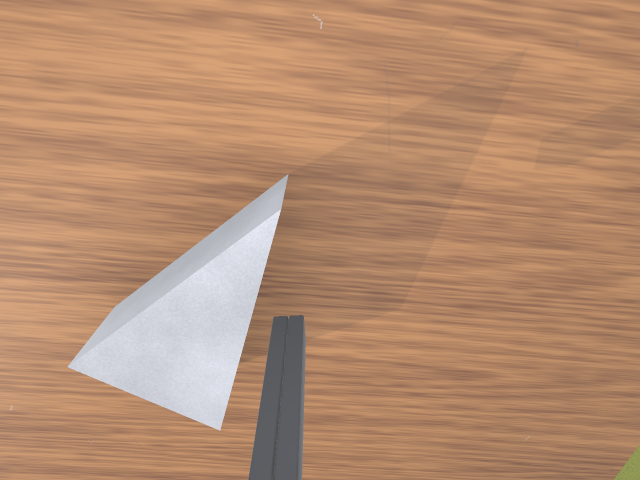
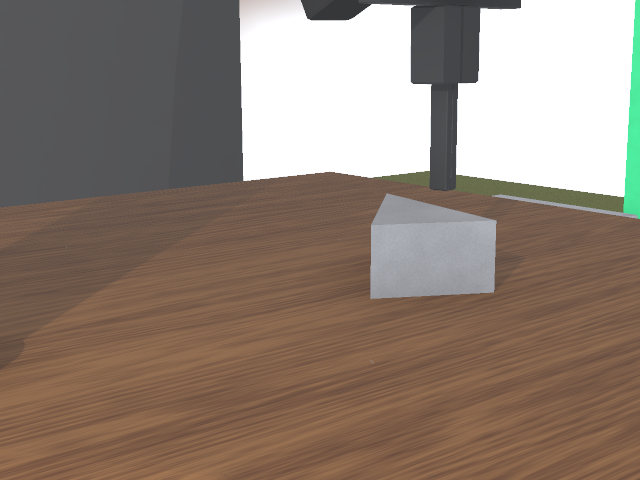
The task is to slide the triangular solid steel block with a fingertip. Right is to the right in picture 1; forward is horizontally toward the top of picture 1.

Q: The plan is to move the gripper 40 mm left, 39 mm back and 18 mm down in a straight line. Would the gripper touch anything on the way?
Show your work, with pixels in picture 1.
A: Path of the gripper's tip: (289, 328) to (196, 377)
Height above the table: 41 mm to 23 mm
After 21 mm, a finger hits the triangular solid steel block at (245, 338).
Answer: Yes
